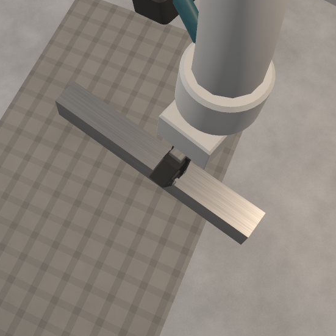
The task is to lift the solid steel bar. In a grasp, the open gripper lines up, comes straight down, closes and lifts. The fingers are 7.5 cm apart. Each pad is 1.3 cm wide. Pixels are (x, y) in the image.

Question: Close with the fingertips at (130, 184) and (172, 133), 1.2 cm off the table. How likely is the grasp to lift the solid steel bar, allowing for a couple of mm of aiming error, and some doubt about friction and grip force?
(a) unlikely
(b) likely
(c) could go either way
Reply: c
